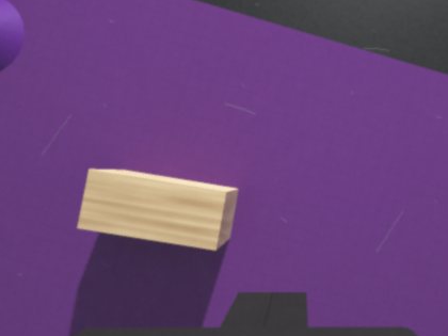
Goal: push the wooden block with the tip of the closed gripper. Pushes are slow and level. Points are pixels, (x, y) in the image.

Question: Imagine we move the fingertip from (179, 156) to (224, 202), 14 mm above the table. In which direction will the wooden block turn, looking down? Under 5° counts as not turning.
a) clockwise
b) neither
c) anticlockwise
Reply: a
